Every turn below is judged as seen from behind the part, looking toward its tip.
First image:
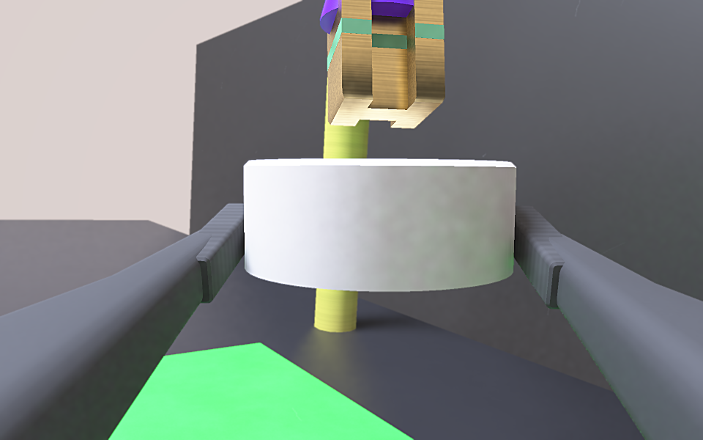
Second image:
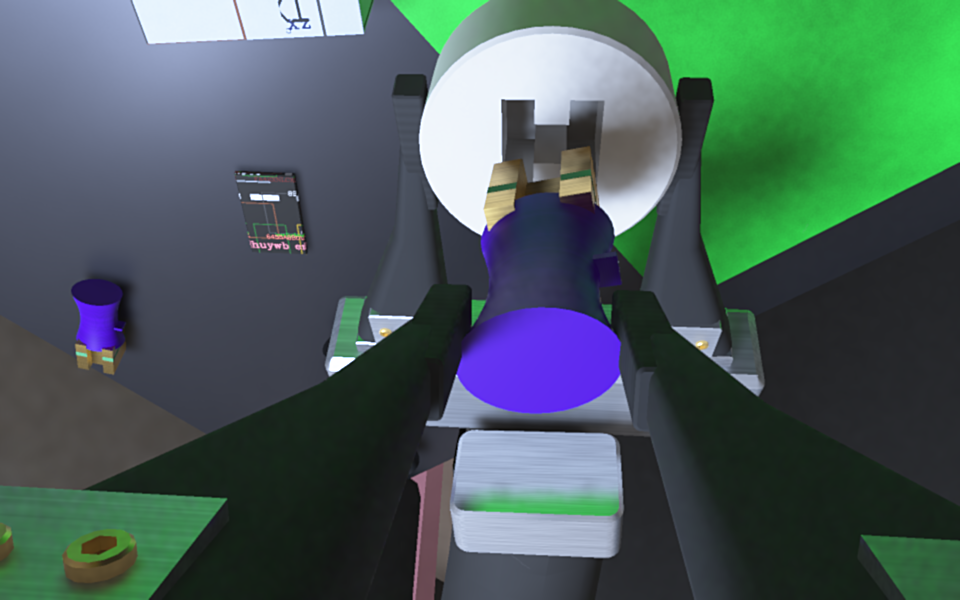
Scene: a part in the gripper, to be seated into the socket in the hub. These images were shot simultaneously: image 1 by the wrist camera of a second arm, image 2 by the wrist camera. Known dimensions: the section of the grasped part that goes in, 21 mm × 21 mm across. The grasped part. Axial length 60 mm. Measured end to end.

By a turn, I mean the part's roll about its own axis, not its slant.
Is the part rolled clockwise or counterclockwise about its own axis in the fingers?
Counterclockwise
